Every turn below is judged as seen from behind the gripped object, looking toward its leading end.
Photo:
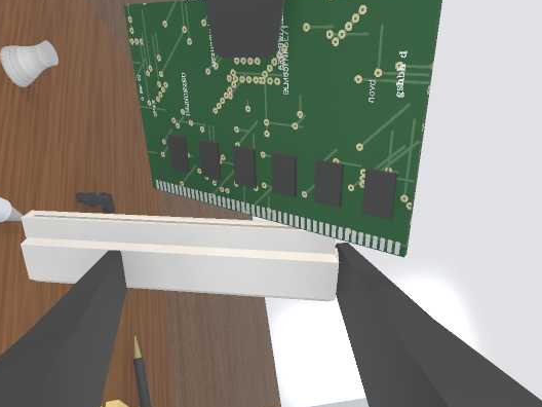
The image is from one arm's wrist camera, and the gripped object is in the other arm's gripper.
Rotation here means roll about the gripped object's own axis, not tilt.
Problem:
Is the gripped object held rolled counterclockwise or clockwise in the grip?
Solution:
Clockwise

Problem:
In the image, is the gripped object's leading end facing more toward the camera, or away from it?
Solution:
Away
